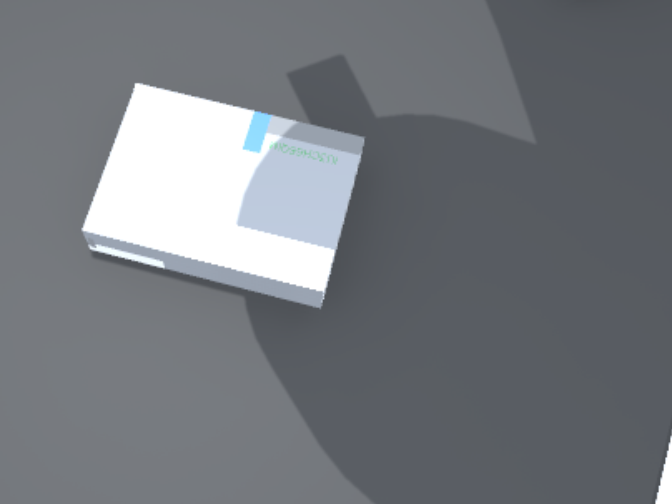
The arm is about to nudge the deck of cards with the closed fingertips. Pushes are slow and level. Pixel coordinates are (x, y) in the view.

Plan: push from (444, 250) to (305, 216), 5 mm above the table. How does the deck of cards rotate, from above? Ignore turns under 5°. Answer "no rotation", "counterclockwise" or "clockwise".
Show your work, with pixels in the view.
In the view, it goes mostly left.
The center of mass is at (227, 193). Projected to the push's height, it's at (227, 198).
The push's line passes through the center of mass.
Pushing left, through the center of mass, slides it with almost no turn.
Answer: no rotation
